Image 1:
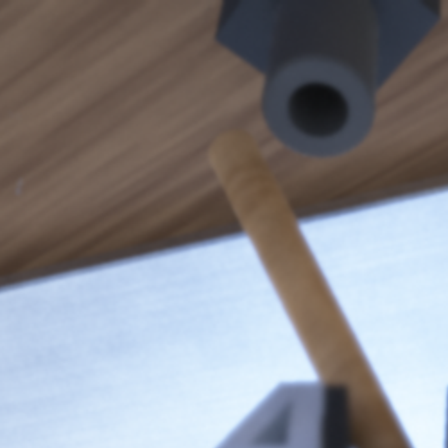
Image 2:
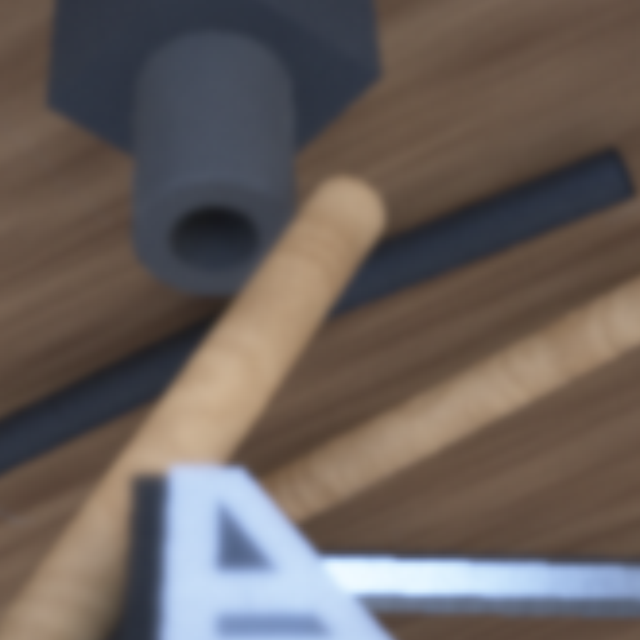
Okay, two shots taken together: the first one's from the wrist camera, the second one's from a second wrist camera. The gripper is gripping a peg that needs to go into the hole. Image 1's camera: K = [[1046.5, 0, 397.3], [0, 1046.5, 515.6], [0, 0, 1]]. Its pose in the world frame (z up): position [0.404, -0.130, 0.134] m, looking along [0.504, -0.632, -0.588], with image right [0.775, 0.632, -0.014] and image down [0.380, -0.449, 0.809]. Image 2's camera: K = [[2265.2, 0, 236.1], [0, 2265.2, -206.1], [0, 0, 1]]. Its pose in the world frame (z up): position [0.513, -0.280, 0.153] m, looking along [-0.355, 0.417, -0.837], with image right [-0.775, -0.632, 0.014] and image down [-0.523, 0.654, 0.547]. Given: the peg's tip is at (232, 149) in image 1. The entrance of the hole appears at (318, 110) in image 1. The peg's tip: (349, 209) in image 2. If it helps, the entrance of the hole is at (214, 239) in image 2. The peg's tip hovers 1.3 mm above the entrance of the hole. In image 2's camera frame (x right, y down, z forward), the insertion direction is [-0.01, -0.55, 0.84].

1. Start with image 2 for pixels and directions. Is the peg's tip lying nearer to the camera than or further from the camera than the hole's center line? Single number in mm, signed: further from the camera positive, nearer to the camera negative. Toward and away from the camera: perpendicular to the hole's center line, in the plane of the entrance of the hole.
-3.6
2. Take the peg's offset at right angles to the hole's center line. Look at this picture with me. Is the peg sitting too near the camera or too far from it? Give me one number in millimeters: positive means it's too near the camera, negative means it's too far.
+3.6 mm
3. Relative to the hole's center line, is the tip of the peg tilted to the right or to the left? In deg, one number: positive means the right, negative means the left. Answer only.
24
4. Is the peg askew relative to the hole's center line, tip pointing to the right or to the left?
Right
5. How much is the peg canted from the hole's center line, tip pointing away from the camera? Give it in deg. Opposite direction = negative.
11
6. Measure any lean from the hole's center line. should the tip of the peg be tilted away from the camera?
no
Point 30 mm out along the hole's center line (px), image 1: (298, 299)
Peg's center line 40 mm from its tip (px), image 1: (375, 431)
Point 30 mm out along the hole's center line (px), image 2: (217, 579)
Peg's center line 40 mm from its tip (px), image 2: (95, 571)
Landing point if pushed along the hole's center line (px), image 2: (348, 197)
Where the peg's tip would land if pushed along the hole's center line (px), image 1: (233, 142)
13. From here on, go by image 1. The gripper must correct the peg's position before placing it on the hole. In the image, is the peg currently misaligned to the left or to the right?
To the left
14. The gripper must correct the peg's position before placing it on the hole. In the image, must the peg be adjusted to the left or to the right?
To the right
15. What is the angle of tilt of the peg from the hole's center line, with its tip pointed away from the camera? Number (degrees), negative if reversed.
-4
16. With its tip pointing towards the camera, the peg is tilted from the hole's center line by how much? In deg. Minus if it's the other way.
4
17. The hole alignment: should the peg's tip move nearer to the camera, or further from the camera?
Nearer
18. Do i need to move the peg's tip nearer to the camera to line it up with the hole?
Yes
